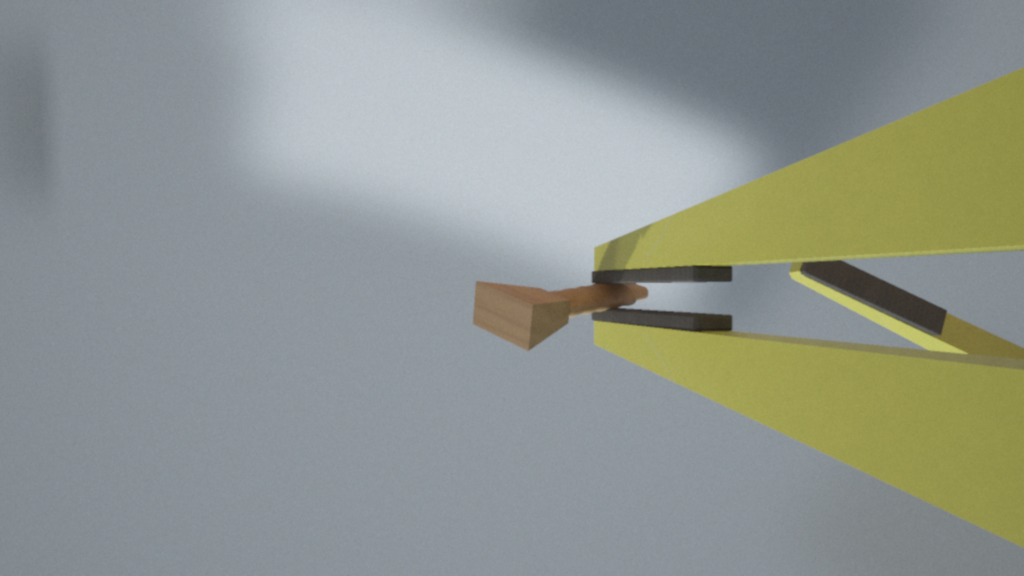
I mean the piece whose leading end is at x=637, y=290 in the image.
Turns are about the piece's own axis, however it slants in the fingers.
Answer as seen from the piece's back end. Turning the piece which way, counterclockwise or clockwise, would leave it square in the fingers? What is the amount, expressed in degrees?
15 degrees counterclockwise
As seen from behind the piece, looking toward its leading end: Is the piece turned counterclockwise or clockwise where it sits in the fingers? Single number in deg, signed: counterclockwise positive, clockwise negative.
-15
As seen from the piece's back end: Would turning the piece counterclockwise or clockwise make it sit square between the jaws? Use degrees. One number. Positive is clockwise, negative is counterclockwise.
-15
